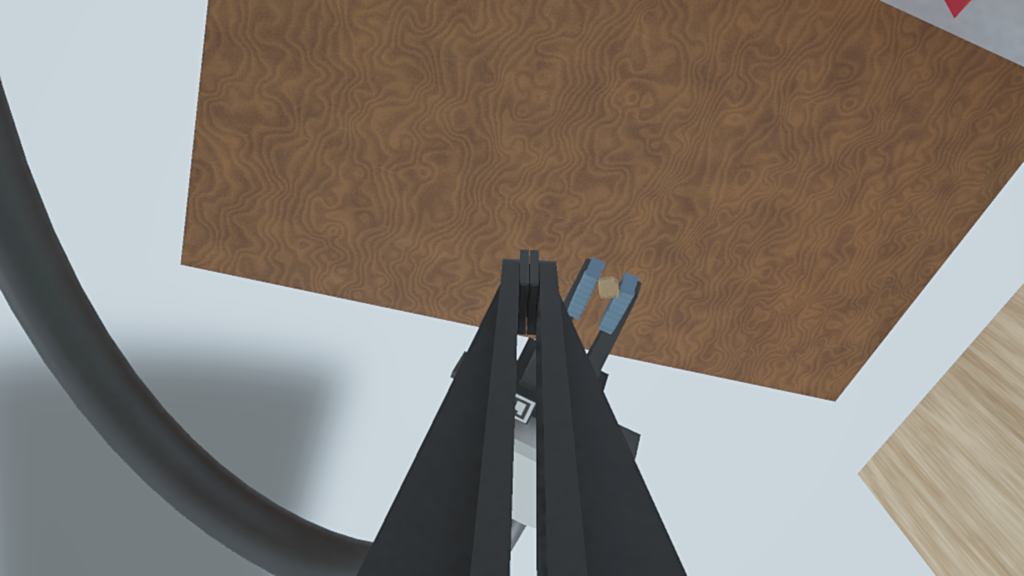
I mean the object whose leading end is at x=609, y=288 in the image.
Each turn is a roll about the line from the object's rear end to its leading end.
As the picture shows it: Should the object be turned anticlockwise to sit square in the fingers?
no
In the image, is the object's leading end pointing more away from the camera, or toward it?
toward
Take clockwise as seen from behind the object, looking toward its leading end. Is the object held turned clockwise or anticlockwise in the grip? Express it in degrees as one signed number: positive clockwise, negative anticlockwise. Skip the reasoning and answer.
31
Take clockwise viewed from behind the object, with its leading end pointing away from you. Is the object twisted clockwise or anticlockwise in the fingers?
clockwise
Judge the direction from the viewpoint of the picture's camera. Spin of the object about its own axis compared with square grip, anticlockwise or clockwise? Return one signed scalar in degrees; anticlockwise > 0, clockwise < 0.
31
